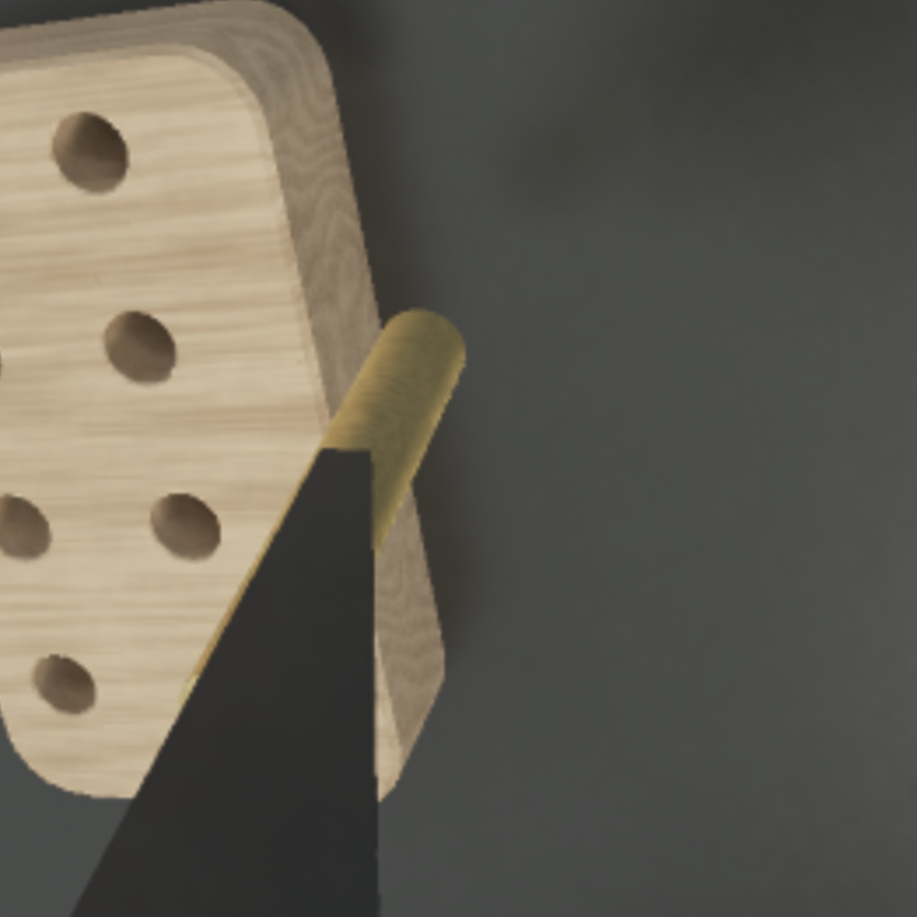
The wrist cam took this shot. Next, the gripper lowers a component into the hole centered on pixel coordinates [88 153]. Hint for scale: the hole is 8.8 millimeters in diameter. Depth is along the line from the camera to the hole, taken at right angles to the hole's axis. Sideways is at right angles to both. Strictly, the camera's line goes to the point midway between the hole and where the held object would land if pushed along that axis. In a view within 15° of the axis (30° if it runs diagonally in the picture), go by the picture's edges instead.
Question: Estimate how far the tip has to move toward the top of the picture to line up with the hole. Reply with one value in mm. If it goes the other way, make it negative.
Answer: +37.8
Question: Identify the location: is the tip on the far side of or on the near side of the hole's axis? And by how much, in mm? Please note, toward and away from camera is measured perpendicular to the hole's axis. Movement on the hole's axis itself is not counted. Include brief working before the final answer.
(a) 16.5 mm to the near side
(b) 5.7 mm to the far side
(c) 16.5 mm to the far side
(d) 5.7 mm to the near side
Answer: Tip at (423, 347), hole at (88, 153)
Gap along the axis ≈ 7.1 mm
Pushed straight in, it lands at (442, 318)
Its miss has a component of 137.6 px to the near side
Scale that way ≈ 8.34 px/mm
Offset = 137.6 / 8.34 = 16.5 mm
Final answer: a
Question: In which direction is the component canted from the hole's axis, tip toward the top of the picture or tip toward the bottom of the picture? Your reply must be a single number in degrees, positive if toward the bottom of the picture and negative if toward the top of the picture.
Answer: -4
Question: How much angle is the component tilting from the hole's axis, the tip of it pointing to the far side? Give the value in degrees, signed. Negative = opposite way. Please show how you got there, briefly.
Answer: If it were straight, the component would be seen about 30° from end-on
It's seen about 30° from end-on
Its tail end leans 30 - 30 = 0°
Final answer: 0
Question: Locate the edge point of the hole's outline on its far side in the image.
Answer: (65, 179)
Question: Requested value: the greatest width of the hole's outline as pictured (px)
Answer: 85 px
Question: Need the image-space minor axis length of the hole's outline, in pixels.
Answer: 70 px
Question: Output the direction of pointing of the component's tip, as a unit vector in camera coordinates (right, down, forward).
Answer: [0.27, -0.45, 0.85]
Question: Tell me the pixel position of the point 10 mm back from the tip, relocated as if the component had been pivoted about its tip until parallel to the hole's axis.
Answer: (394, 390)
